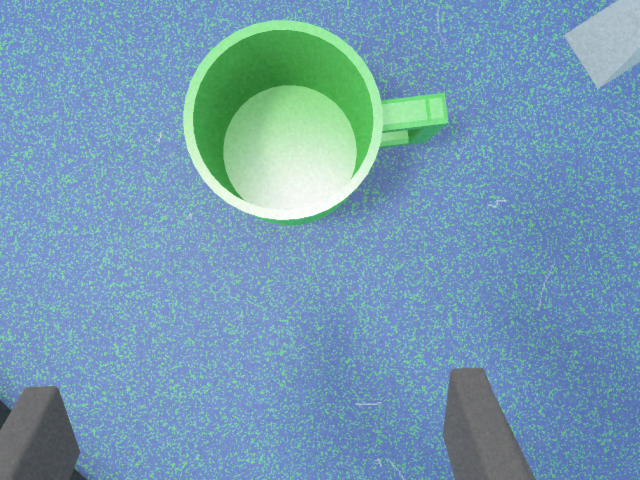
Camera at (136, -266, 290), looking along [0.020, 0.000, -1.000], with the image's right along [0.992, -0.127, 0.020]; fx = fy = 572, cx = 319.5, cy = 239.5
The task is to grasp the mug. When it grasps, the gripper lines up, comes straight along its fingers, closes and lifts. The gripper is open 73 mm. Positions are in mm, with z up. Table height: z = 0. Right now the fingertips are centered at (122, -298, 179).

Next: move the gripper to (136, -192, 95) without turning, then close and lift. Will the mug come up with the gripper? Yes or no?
No
